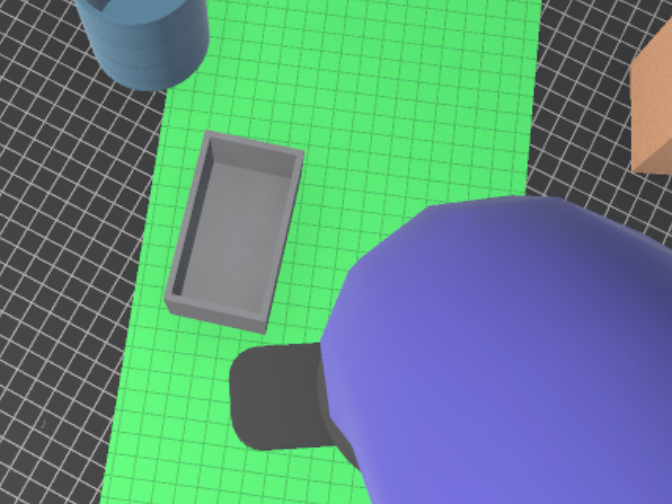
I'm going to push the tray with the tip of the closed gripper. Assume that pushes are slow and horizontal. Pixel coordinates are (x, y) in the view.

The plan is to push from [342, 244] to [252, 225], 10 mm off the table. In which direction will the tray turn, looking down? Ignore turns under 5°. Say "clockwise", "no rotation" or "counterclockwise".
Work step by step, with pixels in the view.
In the view, it goes mostly left.
The center of mass is at [236, 236].
The push's line passes above the center of mass.
Pushing left, above the center of mass, turns it counterclockwise.
Answer: counterclockwise
